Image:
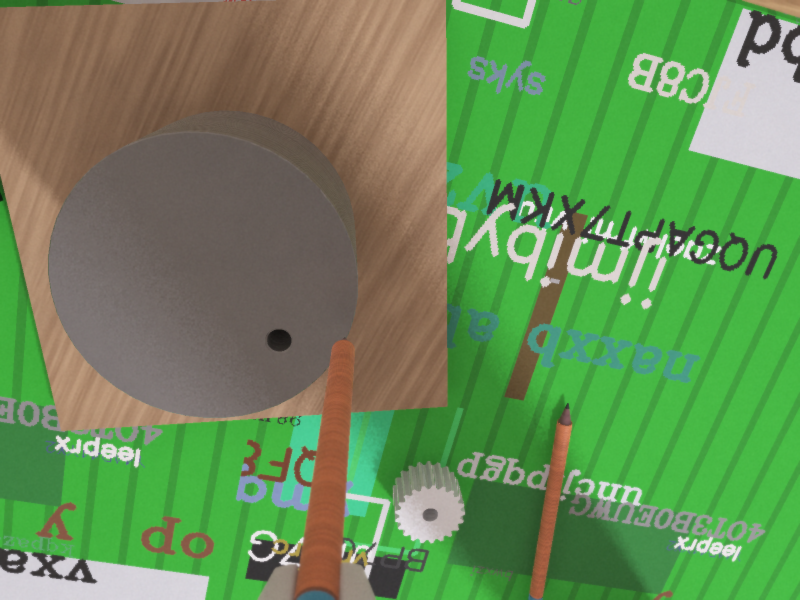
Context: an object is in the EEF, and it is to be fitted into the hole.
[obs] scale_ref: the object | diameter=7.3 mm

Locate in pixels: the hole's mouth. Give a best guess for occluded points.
(279, 341)

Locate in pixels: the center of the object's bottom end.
(344, 338)

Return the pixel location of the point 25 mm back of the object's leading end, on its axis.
(341, 369)

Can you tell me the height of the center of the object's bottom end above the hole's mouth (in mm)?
7 mm

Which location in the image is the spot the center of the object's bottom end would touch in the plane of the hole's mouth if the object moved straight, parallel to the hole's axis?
(344, 329)

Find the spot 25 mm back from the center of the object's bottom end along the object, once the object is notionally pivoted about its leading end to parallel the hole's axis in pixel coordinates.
(344, 373)

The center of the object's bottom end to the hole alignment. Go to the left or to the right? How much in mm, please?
Left, 21 mm

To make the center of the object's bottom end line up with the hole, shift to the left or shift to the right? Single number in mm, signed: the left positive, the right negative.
21

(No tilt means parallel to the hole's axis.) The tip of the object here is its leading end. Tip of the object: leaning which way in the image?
Right

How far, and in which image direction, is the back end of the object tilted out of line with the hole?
2.6° to the left

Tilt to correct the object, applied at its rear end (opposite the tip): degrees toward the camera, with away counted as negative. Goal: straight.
-2.4°

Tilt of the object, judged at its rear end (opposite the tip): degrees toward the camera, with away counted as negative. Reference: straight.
2.4°

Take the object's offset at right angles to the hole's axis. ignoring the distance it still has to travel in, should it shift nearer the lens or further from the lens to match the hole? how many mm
further from the lens, 7 mm

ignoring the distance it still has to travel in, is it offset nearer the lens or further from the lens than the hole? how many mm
nearer the lens, 7 mm
